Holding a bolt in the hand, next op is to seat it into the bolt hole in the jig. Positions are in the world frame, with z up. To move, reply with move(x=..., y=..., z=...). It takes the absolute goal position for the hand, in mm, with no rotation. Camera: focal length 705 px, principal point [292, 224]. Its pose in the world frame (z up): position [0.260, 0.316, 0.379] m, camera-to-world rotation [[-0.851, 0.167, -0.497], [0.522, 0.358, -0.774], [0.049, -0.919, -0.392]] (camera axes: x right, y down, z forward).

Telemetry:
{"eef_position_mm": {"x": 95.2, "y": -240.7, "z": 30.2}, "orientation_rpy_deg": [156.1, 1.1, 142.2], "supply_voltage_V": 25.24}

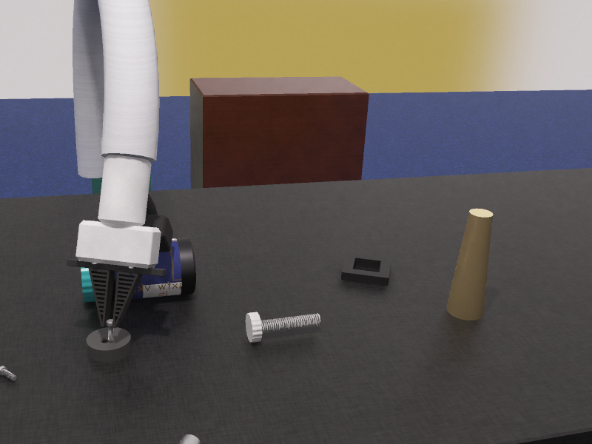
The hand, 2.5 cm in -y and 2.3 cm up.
move(x=95.2, y=-265.7, z=53.2)
